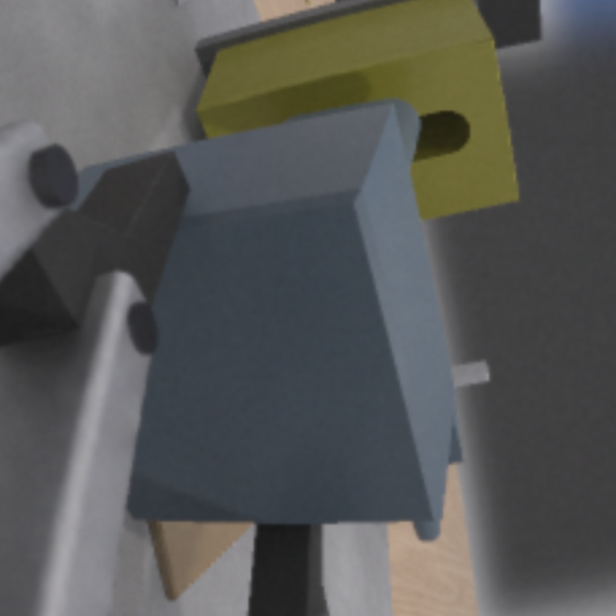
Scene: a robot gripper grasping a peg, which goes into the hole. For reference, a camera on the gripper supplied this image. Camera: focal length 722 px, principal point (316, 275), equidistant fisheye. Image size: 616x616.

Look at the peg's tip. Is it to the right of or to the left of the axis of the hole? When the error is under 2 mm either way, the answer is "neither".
Left
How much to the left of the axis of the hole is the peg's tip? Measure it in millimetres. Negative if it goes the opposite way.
13.9
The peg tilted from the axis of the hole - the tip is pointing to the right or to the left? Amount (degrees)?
9.7° right
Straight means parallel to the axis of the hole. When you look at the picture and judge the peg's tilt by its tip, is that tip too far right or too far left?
The tip is too far right.
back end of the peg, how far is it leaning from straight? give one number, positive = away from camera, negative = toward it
-8.9°
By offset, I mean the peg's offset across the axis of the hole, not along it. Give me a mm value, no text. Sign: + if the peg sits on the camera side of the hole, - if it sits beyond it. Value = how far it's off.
9.9
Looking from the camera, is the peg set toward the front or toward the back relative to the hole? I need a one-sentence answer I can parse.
It is set toward the front.
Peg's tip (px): (347, 131)
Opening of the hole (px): (402, 142)
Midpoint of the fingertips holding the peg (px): (230, 352)
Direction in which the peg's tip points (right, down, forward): [0.21, -0.52, 0.83]
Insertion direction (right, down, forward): [0.02, -0.64, 0.77]
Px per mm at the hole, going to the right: 3.7
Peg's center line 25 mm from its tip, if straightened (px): (348, 185)
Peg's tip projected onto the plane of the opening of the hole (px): (346, 114)
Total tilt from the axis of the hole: 13.2°
